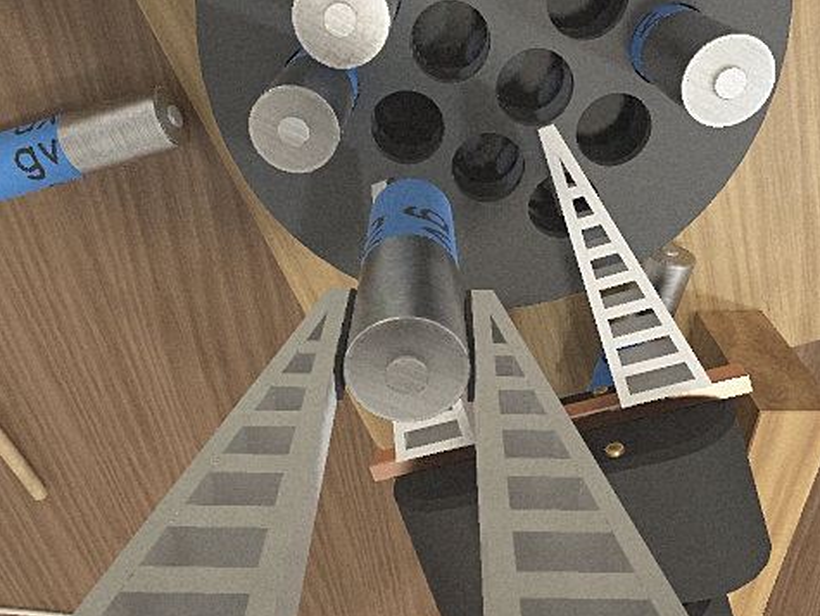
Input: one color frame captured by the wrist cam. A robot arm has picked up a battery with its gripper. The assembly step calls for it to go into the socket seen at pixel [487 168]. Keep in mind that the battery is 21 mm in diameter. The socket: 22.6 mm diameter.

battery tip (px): [411, 216]
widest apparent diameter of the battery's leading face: 81 px
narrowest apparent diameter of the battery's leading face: 75 px
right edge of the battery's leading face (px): [451, 213]
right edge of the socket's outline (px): [524, 165]
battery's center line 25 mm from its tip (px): [410, 257]
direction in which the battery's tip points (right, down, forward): [-0.03, -0.44, 0.90]
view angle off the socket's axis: 21 degrees
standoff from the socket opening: 35.4 mm
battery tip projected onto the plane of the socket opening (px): [414, 168]

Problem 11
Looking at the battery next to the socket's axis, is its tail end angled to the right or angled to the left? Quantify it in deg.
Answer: 1 degree right

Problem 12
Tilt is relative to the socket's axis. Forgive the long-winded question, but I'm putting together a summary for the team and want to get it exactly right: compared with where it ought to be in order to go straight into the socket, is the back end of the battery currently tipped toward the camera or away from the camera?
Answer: Toward

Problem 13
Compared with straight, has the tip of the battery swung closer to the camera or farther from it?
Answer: farther

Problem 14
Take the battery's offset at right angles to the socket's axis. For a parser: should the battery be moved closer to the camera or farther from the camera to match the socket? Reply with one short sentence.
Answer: It should be moved farther from the camera.

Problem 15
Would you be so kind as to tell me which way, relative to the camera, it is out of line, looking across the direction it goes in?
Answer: Toward the camera
